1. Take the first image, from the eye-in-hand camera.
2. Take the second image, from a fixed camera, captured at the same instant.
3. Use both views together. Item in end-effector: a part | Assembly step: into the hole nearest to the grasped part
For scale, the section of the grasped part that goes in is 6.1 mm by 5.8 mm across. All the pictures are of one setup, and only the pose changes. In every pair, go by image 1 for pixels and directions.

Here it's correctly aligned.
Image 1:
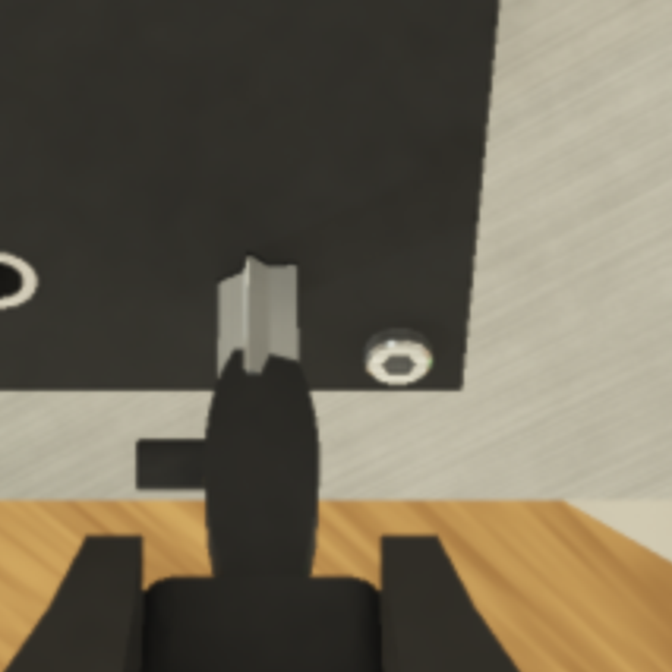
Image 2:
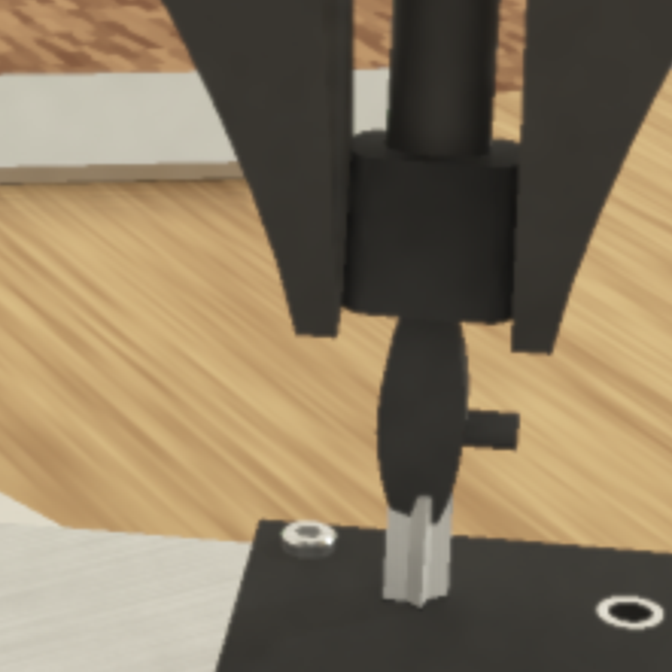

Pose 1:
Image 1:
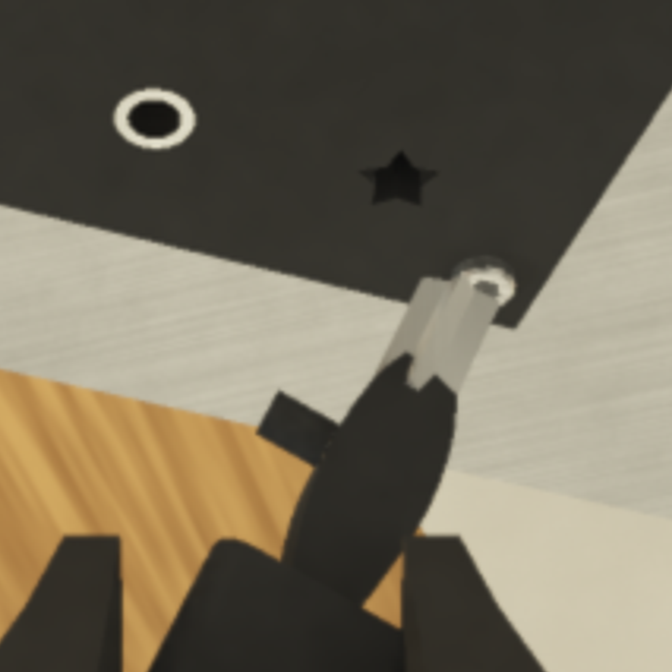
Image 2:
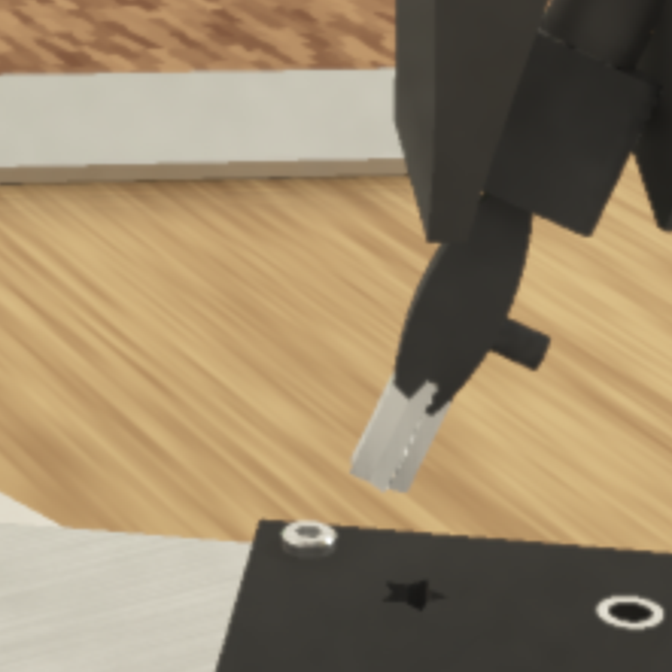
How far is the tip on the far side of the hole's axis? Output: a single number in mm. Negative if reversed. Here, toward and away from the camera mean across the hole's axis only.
1
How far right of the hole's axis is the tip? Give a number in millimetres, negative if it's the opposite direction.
4
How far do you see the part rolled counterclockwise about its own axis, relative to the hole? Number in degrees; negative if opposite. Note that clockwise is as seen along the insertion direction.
2
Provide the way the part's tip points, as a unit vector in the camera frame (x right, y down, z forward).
[0.41, -0.62, 0.67]

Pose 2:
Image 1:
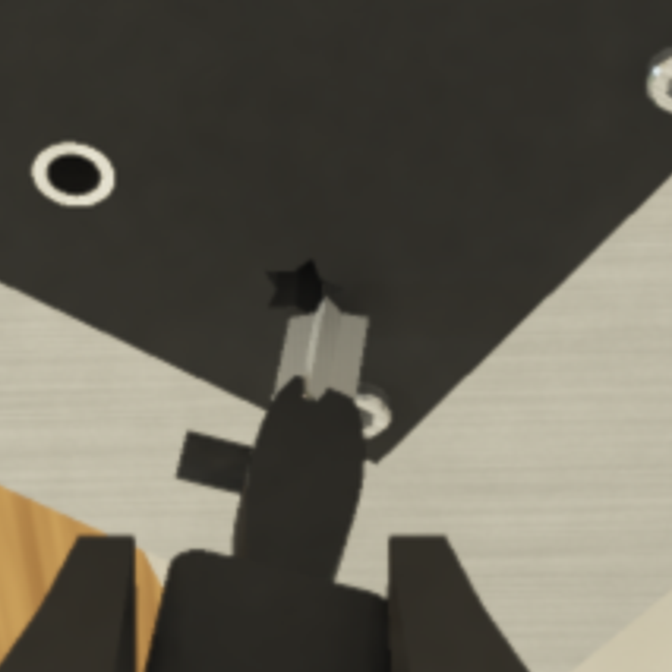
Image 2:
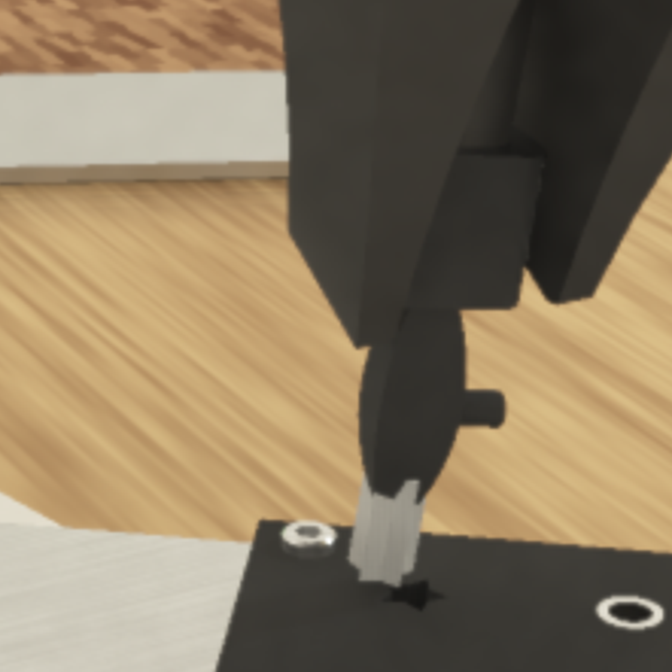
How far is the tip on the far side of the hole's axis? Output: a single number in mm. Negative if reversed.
2
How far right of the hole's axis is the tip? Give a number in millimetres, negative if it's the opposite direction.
2
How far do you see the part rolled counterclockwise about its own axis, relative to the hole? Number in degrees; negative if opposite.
22
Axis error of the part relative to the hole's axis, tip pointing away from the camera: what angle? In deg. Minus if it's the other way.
5
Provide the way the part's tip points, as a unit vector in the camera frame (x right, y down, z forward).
[0.15, -0.52, 0.84]

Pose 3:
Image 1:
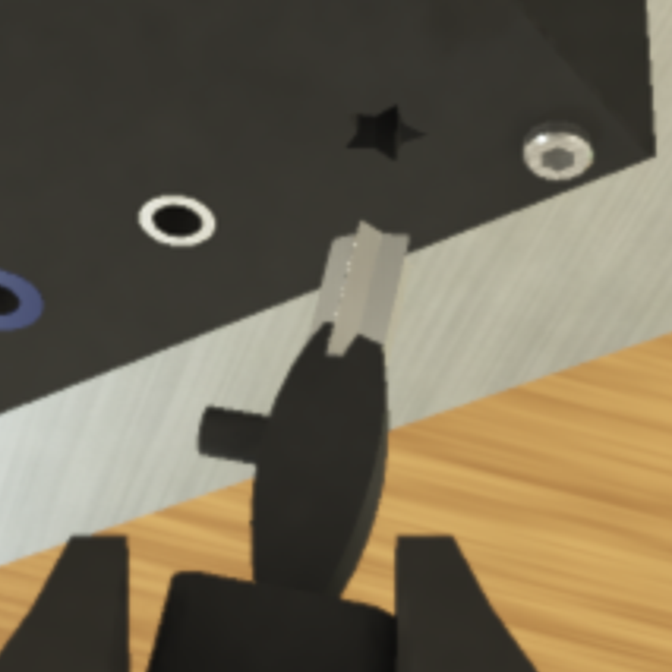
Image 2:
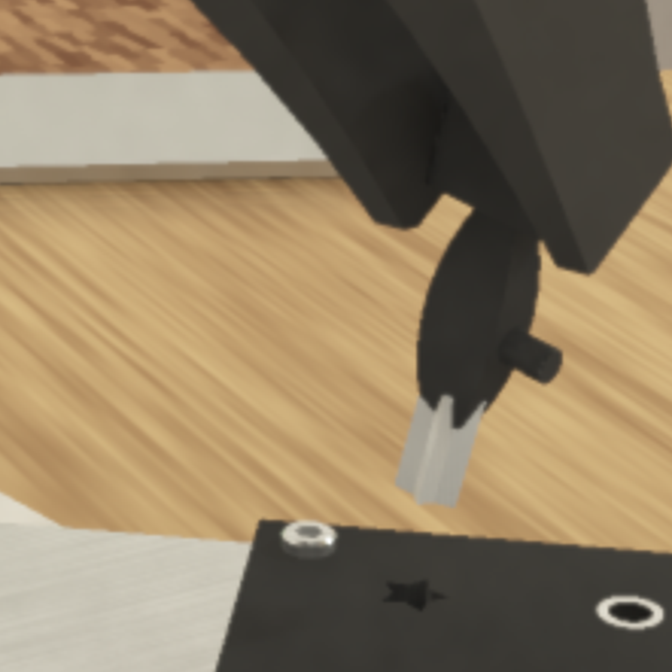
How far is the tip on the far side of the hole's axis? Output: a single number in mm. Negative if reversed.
1
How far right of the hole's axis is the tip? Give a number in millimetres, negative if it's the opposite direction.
0
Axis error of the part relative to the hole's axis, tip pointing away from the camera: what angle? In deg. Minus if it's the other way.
-7
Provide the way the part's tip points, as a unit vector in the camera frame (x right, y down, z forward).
[0.23, -0.76, 0.60]

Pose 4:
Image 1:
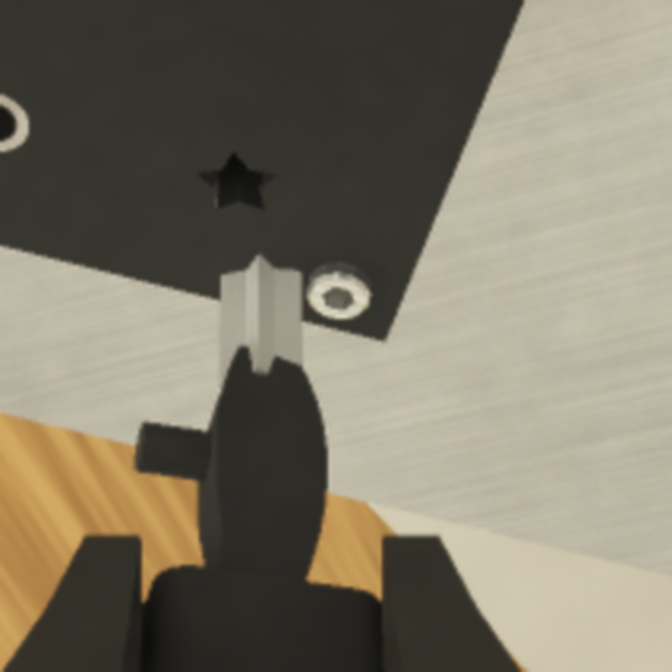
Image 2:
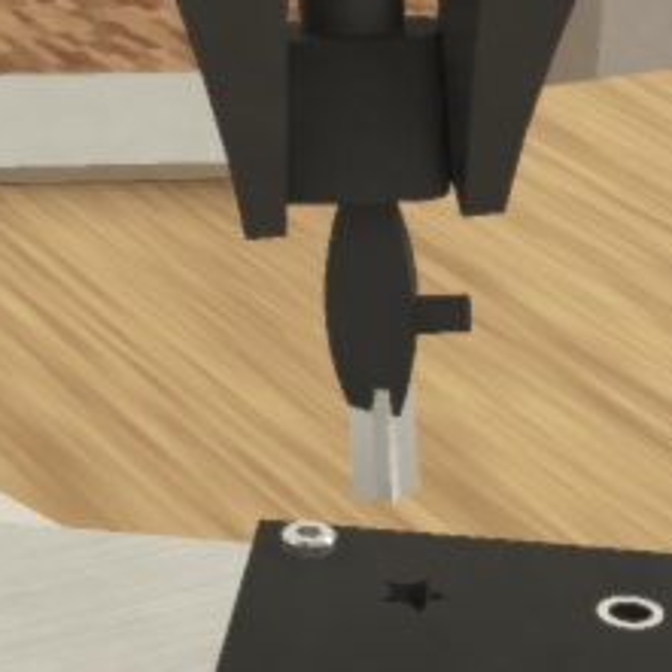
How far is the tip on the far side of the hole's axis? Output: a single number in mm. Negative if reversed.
0
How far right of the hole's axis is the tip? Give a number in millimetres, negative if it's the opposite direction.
3
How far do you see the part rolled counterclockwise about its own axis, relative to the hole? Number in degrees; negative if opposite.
0
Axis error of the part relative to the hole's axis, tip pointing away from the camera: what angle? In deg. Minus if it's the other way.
-3
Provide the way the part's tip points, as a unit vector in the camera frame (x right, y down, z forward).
[0.00, -0.65, 0.76]
